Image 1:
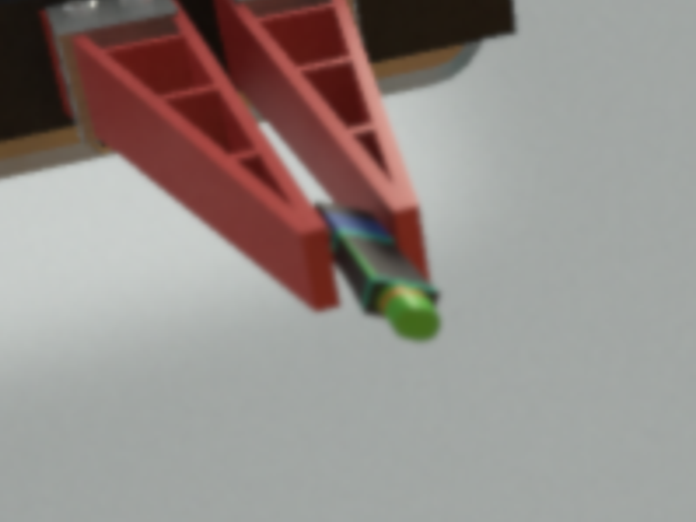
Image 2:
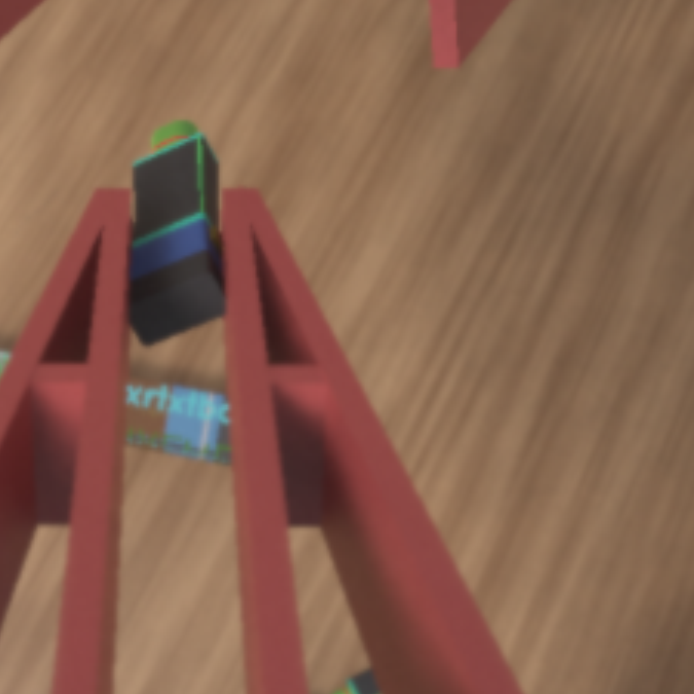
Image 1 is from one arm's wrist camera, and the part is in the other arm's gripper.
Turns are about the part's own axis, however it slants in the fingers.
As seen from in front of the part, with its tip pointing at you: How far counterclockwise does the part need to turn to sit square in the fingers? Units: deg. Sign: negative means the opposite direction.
26
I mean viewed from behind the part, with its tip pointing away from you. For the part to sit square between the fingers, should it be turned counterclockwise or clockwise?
clockwise
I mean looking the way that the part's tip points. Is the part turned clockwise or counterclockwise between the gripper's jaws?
counterclockwise
